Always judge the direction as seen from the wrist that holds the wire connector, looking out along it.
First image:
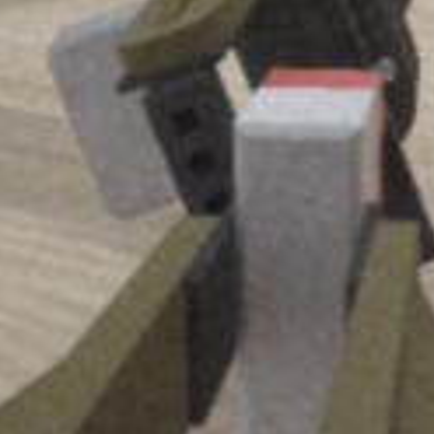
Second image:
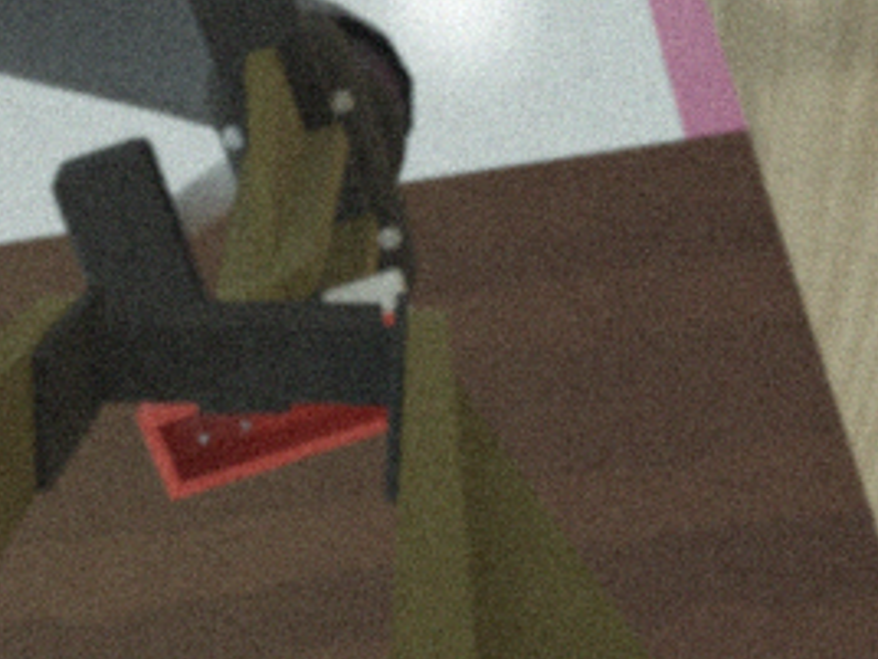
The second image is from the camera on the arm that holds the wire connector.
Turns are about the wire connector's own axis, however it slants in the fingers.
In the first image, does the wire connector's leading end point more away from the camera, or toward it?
toward
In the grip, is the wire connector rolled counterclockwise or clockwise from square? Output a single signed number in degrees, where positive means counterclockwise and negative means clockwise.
0
